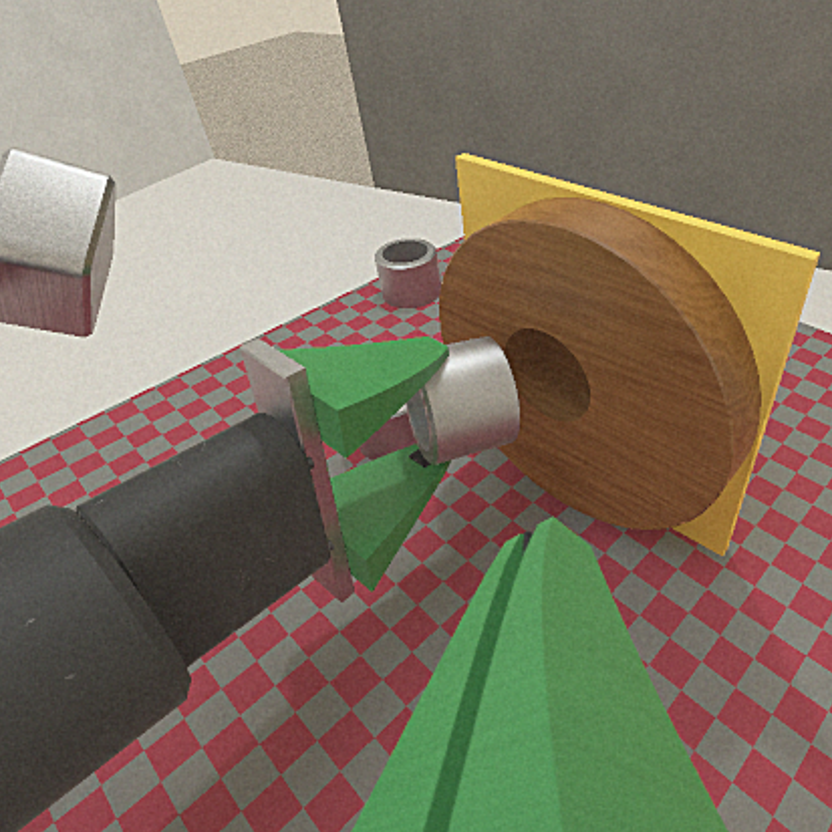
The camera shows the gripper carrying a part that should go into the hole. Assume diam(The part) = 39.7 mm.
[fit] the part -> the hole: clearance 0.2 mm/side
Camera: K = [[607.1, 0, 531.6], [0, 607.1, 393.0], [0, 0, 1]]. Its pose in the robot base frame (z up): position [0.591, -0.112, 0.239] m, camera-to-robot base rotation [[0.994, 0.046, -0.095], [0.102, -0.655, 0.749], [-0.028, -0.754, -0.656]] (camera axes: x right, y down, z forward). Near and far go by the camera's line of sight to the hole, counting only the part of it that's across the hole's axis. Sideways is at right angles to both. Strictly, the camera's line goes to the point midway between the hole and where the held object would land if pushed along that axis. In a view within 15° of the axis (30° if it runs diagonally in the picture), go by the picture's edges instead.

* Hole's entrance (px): (545, 376)
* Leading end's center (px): (497, 390)
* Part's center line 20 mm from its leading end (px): (444, 403)
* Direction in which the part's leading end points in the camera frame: [0.90, -0.23, 0.36]
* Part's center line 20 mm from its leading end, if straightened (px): (459, 420)
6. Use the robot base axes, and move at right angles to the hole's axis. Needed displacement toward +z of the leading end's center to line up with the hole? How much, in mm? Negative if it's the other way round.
0.4
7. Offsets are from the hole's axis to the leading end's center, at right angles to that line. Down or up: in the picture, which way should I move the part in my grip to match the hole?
down
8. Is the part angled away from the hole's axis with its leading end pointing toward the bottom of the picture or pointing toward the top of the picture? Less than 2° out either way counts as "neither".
Down
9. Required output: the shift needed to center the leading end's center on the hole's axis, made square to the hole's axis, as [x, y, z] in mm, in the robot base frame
[8.1, -5.2, 0.4]
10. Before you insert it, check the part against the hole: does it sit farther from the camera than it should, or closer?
Farther
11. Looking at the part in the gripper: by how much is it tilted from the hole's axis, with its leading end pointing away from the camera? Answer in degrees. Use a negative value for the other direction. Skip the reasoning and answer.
-12
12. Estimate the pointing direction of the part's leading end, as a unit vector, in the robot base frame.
[0.85, 0.51, -0.09]
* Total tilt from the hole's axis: 26°
